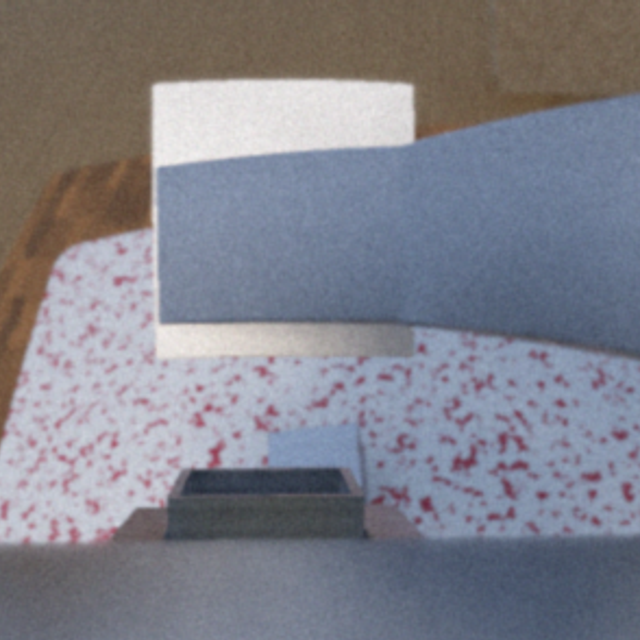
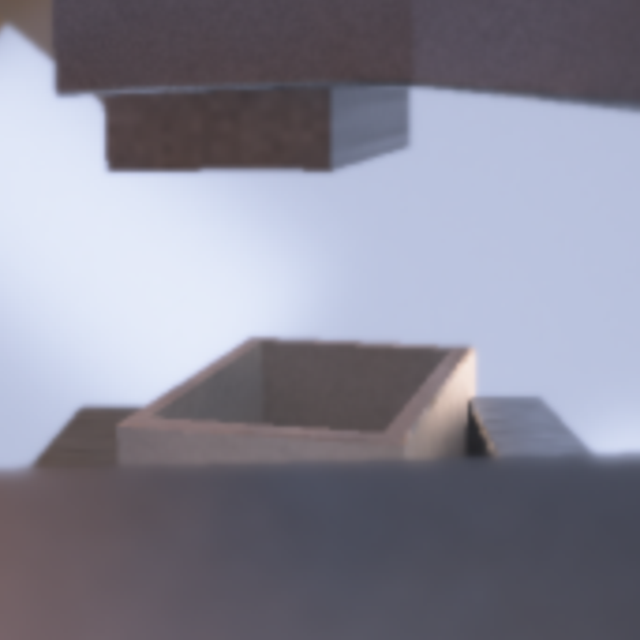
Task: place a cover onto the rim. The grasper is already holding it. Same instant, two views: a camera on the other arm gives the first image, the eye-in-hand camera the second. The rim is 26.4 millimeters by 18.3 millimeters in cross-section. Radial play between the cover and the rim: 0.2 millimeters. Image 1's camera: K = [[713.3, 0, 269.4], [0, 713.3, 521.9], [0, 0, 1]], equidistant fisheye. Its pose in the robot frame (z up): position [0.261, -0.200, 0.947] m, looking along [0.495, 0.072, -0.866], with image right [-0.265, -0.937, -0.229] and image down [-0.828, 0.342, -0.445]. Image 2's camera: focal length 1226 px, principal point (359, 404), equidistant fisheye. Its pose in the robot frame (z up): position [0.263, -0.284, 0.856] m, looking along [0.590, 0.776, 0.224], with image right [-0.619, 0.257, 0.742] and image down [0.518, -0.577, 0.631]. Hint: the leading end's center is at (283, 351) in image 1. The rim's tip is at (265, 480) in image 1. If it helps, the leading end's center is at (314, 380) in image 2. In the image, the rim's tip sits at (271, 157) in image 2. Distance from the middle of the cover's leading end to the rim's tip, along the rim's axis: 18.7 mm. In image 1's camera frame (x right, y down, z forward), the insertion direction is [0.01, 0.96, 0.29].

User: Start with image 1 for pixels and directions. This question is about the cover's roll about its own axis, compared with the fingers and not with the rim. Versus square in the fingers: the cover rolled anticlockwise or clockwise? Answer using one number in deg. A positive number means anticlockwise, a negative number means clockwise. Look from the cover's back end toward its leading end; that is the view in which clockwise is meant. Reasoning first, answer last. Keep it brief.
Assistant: Across its leading end, its midline runs from (169, 354) to (397, 352)
Square in the fingers, that would run from (178, 352) to (398, 354)
So it's rolled about 17° anticlockwise
So: 17

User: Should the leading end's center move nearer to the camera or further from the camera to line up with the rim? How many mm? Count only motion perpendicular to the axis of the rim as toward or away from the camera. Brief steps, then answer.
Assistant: Image 1: leading end at (283, 351), rim at (265, 480)
Image 2: leading end at (314, 380), rim at (271, 157)
Let g be the gap along the axis, d the offset away from image 1's camera, and s the offset to the right in image 1
s ≈ 2.7 mm
In image 1 it looks 17.3 mm out along the axis: 0.97 g + 0.23 d = 17.3
In image 2 it looks 3.1 mm across the axis (right is positive): -0.95 d - 0.31 s = 3.1
Solving: g = 18.8 mm, d = -4.1 mm
So: further, 4.1 mm
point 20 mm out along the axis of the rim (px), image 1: (263, 341)
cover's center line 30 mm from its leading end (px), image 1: (281, 133)
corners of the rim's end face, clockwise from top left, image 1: (181, 468), (349, 466), (365, 495), (166, 498)
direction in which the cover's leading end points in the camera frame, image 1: [0.01, 0.96, 0.29]
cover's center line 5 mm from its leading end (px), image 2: (315, 436)
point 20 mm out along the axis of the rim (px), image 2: (277, 384)
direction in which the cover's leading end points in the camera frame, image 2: [-0.01, -0.96, -0.27]
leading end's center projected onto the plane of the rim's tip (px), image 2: (309, 159)
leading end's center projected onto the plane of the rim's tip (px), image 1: (284, 487)
